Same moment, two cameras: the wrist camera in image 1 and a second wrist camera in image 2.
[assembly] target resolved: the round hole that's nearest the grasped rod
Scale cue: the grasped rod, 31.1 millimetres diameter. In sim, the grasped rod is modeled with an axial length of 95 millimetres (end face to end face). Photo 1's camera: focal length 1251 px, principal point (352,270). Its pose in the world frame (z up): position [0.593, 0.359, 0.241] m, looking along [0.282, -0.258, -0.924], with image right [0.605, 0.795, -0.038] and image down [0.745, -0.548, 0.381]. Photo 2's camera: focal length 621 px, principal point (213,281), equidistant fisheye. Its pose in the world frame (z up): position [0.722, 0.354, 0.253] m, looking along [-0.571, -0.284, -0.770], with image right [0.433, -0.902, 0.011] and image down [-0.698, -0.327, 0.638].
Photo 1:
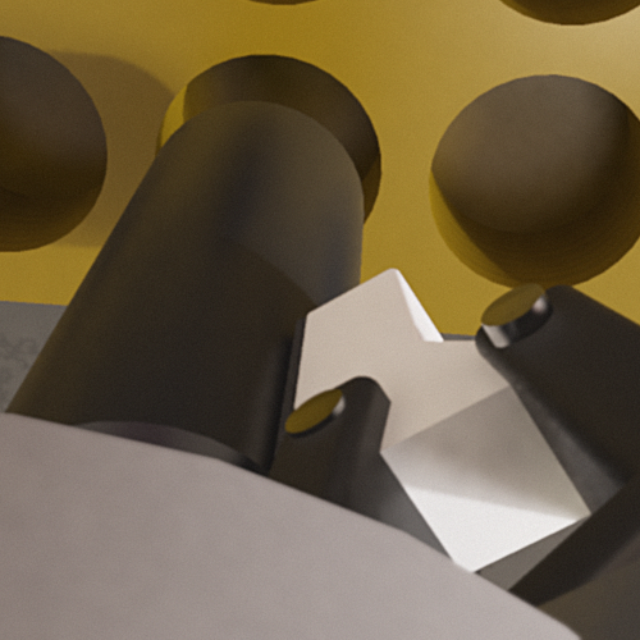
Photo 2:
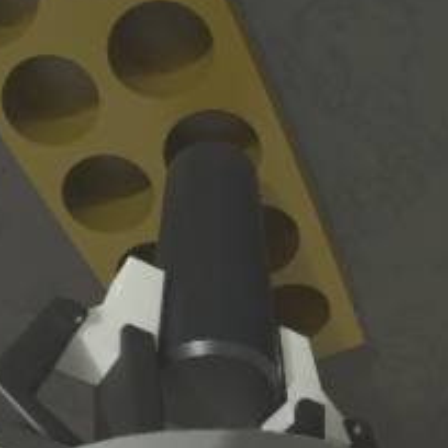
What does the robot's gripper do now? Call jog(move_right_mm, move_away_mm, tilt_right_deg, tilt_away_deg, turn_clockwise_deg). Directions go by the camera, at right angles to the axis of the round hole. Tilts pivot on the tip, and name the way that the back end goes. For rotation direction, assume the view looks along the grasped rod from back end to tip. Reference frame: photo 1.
jog(0.0, 0.3, 0, 1, 0)
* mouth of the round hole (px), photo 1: (268,166)
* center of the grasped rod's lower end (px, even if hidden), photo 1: (256,203)
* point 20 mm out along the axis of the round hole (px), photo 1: (254,209)
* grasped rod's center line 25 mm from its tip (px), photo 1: (236,268)
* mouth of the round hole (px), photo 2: (212,154)
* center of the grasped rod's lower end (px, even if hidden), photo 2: (212,179)
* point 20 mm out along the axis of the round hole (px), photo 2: (213,181)
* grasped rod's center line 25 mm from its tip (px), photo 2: (212,219)
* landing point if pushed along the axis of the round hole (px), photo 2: (211,154)
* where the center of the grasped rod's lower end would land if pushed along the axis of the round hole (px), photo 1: (268,165)
